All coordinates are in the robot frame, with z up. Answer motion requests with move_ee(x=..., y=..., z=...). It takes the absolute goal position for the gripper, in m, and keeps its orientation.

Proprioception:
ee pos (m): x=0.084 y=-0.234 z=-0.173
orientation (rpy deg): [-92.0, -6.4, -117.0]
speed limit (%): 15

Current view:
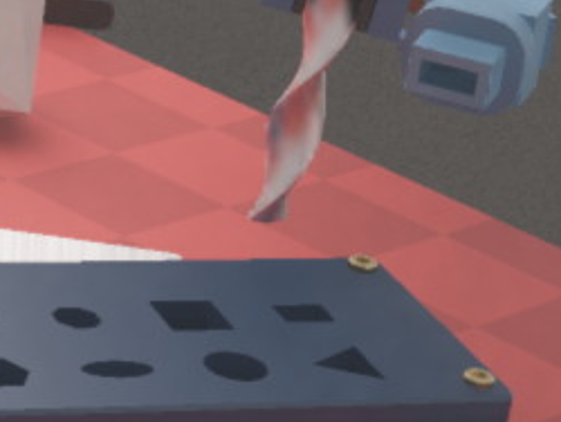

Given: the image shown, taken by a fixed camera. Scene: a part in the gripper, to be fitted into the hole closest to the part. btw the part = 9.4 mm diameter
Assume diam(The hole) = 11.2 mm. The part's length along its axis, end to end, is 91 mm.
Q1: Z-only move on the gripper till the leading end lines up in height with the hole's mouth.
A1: move_ee(x=0.084, y=-0.234, z=-0.199)
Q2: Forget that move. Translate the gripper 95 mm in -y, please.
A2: move_ee(x=0.084, y=-0.329, z=-0.173)
